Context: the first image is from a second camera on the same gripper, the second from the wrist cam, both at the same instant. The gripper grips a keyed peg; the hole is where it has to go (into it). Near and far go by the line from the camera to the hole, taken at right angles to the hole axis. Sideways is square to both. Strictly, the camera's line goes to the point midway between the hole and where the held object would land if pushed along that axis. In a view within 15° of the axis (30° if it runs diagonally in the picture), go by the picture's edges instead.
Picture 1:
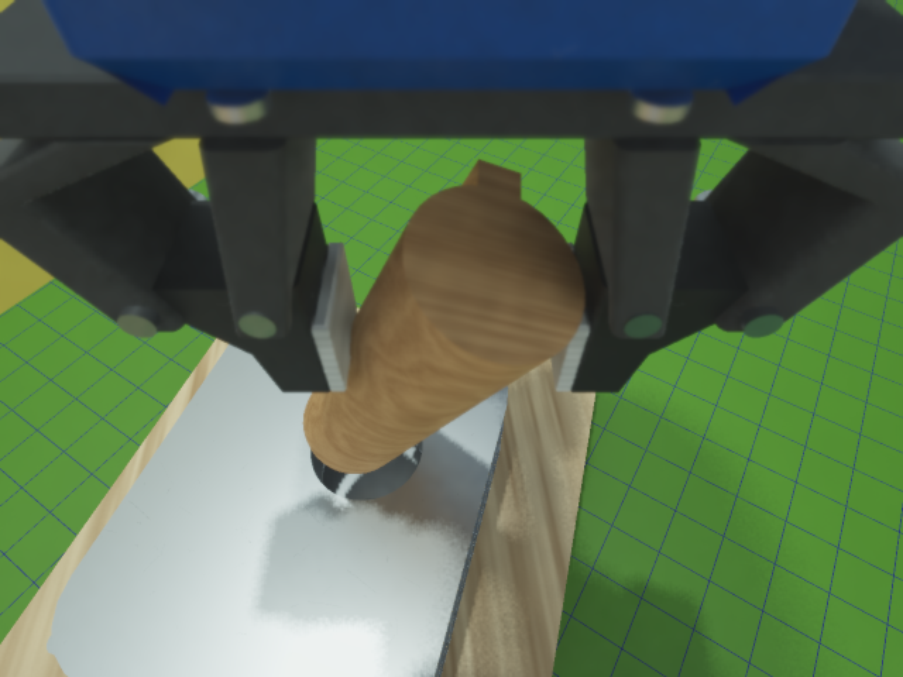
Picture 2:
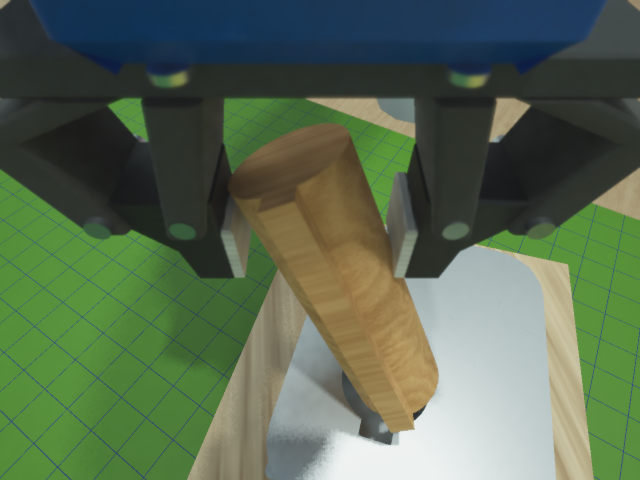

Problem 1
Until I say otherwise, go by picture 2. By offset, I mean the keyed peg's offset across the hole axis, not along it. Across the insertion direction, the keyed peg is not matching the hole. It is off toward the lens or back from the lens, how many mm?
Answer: Toward the lens, 0.7 mm.
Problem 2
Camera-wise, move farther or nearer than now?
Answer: Farther
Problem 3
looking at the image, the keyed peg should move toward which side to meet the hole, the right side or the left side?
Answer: the left side
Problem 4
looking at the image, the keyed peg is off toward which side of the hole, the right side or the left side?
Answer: the right side
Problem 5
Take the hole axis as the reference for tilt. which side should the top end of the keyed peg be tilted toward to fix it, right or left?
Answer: right
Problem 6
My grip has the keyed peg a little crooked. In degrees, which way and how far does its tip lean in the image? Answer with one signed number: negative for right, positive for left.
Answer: -26°
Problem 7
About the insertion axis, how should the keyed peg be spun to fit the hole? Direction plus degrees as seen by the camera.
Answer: CW 16°
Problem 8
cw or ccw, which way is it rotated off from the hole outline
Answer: ccw
